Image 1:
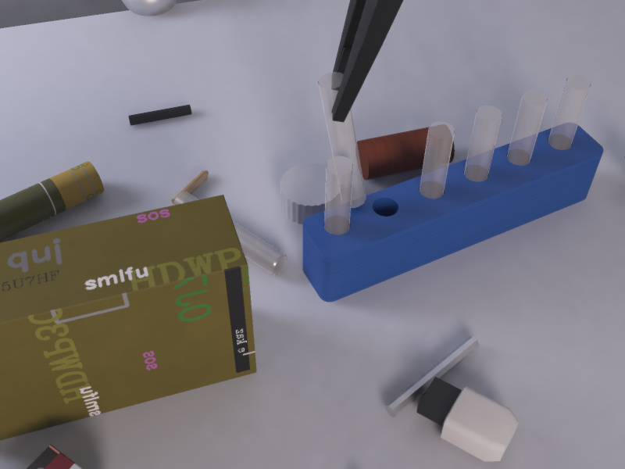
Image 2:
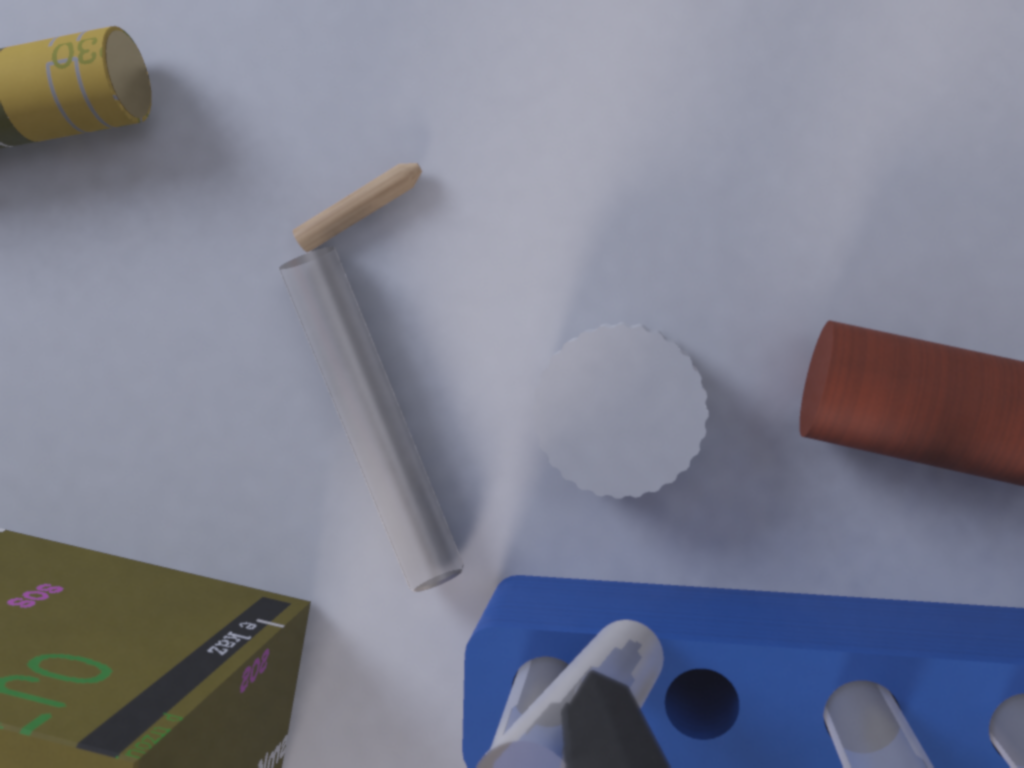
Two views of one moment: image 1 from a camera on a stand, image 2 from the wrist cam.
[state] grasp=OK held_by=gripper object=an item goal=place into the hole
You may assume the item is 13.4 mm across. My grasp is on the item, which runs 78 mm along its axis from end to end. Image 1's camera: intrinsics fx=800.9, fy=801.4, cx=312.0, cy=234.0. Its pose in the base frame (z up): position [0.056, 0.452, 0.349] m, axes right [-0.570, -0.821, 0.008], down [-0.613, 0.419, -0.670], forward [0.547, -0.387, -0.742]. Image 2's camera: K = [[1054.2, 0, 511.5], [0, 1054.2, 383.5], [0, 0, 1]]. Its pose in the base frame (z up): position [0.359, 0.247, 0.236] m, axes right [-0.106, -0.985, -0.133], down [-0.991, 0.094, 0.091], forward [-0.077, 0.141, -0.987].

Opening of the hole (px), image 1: (385, 206)
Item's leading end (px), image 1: (353, 200)
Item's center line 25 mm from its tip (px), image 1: (347, 165)
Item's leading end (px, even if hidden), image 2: (628, 654)
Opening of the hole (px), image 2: (701, 704)
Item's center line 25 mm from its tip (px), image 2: (605, 687)
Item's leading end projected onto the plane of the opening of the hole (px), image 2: (628, 649)
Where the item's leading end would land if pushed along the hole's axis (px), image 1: (353, 203)
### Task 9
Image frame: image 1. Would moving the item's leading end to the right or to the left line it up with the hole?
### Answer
Right
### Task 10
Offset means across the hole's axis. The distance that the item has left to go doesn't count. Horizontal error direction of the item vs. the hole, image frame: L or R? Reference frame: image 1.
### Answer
L
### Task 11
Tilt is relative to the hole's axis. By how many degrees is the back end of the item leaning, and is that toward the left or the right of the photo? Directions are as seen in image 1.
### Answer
10°, toward the left.
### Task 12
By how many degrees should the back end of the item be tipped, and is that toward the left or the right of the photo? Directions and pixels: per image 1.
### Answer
10°, toward the right.
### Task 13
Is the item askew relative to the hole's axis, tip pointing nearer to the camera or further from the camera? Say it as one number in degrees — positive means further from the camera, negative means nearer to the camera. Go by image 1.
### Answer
-1
